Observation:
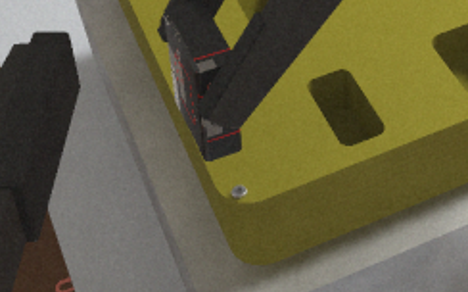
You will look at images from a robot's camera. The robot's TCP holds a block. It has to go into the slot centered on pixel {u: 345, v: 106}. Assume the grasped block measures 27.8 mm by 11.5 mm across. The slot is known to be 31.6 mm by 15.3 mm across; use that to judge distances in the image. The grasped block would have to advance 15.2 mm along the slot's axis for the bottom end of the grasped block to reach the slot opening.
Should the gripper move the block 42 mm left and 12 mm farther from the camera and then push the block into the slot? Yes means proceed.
No. That move goes the wrong way. Tilt the block's top 5° left, pivoting on its leading end. Move the block 42 mm right and 12 mm farther from the camera. Then guide it straight in.
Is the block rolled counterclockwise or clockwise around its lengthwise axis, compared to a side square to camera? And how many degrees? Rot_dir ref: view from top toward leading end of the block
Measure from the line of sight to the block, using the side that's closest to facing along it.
Counterclockwise, 16°
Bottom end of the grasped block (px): [208, 123]
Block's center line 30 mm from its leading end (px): [200, 49]
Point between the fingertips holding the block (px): [195, 76]
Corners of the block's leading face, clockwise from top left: [173, 98], [210, 86], [243, 150], [205, 163]
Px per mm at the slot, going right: 3.2
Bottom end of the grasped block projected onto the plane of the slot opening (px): [215, 157]
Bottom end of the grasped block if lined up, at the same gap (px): [342, 72]
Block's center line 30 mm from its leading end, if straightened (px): [191, 50]
